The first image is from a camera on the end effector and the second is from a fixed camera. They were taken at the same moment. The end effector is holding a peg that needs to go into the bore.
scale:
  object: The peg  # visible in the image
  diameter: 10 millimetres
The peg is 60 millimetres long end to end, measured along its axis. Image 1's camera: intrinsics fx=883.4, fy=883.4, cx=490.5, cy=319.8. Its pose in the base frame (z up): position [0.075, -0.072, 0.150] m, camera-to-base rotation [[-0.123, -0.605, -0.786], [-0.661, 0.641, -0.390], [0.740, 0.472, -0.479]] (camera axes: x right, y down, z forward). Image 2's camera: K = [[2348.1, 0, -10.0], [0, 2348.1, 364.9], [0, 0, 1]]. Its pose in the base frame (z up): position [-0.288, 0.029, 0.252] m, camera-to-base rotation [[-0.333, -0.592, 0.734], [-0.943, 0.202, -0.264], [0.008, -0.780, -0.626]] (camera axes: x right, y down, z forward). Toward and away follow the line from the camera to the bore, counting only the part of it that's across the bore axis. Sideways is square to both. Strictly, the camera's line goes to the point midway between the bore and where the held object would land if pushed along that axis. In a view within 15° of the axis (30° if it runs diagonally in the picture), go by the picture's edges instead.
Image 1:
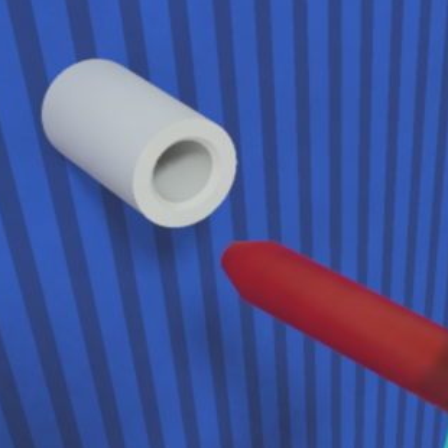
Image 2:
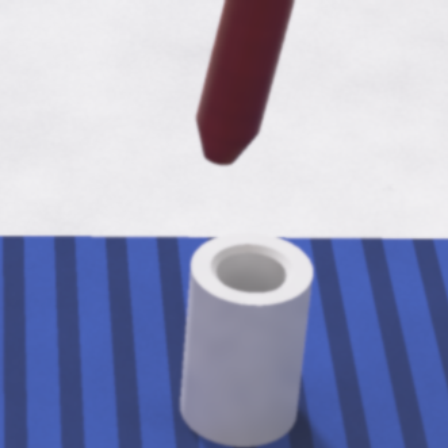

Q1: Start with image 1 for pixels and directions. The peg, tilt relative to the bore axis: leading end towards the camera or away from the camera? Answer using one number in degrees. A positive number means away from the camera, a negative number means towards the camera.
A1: -5

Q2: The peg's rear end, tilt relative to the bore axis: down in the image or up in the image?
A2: Up

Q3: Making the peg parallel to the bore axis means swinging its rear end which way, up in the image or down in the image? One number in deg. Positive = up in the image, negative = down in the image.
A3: -6

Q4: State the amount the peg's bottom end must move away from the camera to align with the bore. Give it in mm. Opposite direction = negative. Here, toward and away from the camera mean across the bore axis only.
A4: 3.1

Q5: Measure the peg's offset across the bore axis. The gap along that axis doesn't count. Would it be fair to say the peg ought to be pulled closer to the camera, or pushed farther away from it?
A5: pushed

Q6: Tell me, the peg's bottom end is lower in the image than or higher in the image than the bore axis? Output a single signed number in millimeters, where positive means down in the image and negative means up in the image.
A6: 6.4
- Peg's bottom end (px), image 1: x=233, y=256
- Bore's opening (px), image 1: x=186, y=174
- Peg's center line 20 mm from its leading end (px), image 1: x=335, y=310
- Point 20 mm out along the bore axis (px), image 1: x=261, y=224
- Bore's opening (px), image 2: x=251, y=268
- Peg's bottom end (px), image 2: x=219, y=156
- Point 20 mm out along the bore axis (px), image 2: x=262, y=163
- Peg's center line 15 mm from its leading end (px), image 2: x=241, y=72
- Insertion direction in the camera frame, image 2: [-0.01, 0.78, 0.63]
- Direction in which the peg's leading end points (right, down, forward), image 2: [-0.15, 0.77, 0.62]
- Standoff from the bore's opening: 22.4 mm
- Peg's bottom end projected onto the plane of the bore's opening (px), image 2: x=209, y=274
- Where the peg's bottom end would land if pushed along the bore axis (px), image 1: x=150, y=196
